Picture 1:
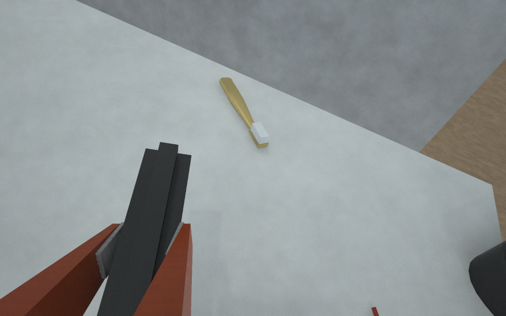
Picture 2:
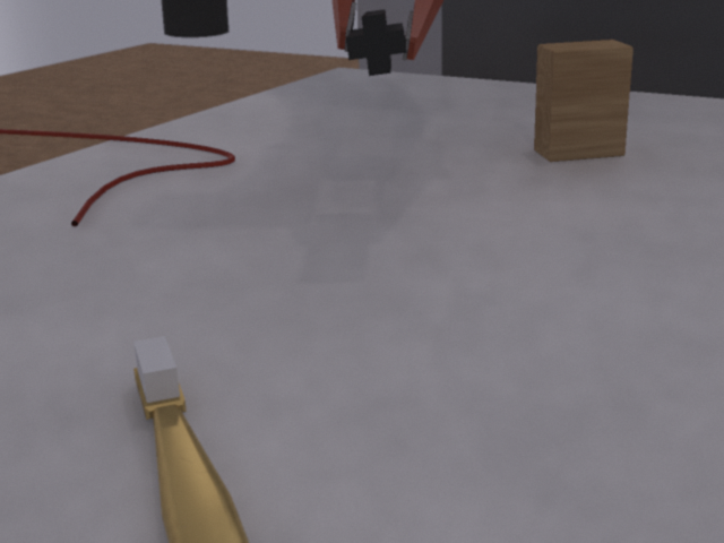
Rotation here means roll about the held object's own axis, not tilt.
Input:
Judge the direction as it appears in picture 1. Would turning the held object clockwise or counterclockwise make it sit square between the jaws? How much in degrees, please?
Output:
counterclockwise, 15.6°
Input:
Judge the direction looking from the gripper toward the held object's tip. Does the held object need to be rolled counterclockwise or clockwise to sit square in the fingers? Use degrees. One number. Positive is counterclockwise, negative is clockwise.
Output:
15.6
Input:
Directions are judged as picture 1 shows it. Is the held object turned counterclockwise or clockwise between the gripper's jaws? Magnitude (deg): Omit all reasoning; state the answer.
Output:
clockwise, 15.6°
